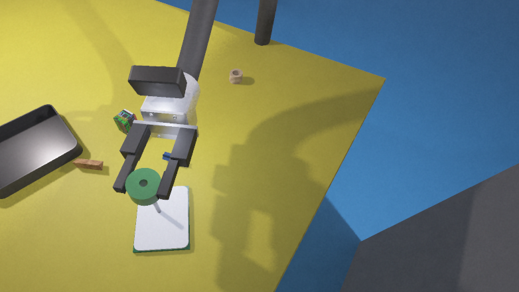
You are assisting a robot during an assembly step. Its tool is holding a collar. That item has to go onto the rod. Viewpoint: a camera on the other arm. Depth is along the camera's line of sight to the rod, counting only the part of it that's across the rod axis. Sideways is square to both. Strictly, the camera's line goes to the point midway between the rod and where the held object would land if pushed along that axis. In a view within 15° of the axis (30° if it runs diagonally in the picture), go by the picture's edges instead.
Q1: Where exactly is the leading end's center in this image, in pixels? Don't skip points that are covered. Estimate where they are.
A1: [146, 190]
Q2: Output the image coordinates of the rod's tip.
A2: [154, 203]
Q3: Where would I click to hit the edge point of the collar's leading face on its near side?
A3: [153, 203]
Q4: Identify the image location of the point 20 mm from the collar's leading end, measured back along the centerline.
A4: [143, 183]
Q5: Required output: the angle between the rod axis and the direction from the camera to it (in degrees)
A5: 28 deg
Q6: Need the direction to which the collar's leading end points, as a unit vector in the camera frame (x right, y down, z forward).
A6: [-0.06, 0.48, 0.87]
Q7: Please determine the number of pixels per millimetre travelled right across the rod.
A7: 0.7
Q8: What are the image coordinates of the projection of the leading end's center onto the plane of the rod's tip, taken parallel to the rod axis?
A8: [154, 205]
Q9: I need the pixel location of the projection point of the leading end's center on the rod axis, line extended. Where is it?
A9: [147, 188]
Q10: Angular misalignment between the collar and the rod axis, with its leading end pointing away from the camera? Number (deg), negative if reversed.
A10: +5
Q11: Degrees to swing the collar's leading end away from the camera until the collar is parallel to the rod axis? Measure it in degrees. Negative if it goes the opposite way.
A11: -5
